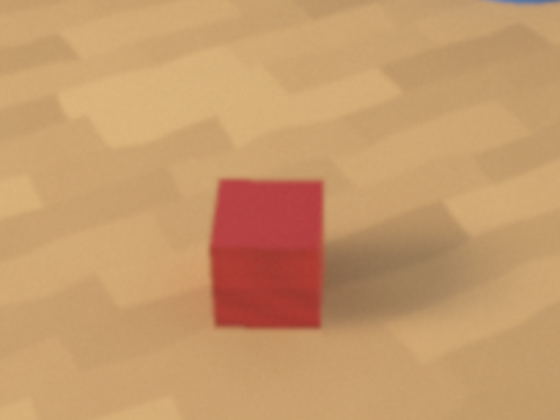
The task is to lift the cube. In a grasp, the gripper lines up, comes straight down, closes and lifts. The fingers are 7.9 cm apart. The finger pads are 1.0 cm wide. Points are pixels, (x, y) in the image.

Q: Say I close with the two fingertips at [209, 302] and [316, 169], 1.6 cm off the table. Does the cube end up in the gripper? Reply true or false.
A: true
